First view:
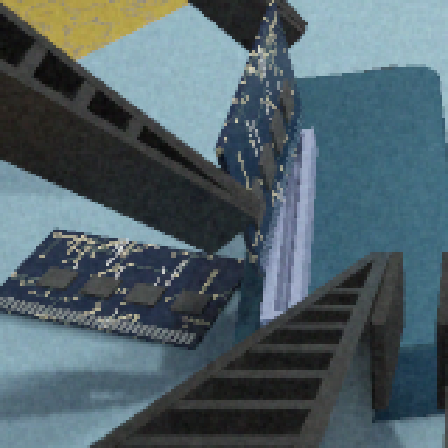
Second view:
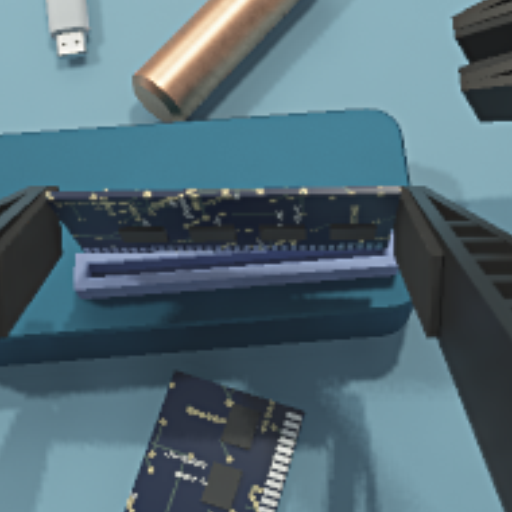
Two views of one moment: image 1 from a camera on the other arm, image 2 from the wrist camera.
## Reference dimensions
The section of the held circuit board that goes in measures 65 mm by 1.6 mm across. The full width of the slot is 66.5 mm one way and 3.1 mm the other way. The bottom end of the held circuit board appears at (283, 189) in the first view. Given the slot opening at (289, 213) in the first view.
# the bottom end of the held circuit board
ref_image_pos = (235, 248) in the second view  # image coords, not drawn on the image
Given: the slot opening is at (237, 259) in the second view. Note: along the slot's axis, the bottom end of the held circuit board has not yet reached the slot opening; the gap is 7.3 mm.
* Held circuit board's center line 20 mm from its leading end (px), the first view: (262, 117)
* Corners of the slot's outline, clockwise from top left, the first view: (291, 135), (302, 134), (287, 308), (273, 310)
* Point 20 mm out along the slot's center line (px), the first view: (272, 145)
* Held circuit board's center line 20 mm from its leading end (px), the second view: (227, 216)
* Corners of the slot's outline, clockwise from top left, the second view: (86, 264), (385, 241), (387, 254), (86, 277)
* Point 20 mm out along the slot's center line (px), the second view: (234, 226)
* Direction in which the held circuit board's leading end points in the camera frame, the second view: [0.04, 0.38, 0.92]
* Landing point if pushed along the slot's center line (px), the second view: (236, 259)
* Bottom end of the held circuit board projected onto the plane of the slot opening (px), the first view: (289, 212)

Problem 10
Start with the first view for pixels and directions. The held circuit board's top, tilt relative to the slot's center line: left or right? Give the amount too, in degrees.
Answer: 1° left

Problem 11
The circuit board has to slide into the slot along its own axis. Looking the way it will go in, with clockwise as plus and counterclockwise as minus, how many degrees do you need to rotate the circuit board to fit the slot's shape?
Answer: -5°

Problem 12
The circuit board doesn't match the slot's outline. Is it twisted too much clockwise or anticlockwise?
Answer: clockwise

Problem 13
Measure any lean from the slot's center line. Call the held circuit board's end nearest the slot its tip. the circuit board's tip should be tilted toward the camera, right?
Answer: no

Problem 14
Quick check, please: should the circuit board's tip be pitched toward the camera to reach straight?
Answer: No

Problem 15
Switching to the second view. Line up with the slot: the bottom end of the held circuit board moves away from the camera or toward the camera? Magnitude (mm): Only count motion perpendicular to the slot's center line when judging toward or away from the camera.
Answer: 0.0 mm
